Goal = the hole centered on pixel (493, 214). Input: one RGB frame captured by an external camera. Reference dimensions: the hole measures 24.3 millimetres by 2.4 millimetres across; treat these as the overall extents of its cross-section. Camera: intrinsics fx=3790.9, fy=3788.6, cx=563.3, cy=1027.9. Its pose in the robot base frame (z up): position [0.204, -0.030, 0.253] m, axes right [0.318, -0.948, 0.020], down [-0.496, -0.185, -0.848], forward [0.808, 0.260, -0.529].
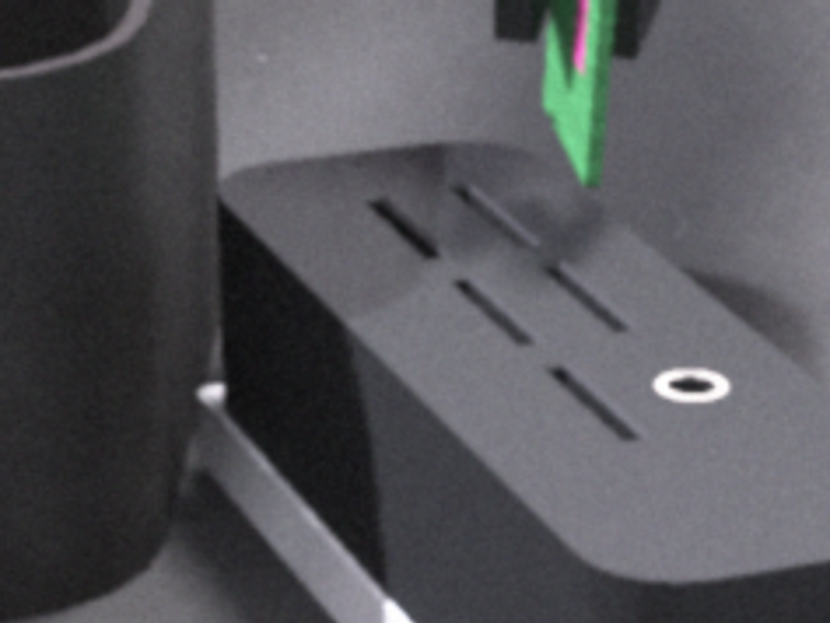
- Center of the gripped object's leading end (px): x=571, y=146
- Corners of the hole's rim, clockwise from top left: x=451, y=186, x=467, y=184, x=536, y=243, x=519, y=245
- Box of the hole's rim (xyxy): [451, 184, 536, 245]
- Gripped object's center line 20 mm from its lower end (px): x=582, y=3
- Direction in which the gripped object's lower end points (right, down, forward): [-0.07, 0.78, 0.63]
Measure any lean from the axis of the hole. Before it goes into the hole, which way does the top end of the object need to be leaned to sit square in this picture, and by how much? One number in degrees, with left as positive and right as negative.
3°
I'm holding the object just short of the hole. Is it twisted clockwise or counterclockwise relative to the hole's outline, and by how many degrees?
Clockwise, 10 degrees.
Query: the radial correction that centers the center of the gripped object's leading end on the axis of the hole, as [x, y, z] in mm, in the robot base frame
[-1.6, 10.3, 0.0]
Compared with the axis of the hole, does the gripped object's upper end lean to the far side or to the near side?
Near side
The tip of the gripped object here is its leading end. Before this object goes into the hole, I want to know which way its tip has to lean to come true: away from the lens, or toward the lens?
Toward the lens
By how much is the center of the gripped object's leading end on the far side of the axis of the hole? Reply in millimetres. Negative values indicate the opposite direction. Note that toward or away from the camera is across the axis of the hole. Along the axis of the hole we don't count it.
-1.8
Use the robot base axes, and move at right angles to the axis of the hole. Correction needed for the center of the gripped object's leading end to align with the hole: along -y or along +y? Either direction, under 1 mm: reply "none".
+y
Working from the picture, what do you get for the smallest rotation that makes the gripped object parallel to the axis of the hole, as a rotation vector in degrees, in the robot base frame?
[-5, 6, 0]
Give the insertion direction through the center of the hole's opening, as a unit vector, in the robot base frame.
[0.00, 0.00, -1.00]
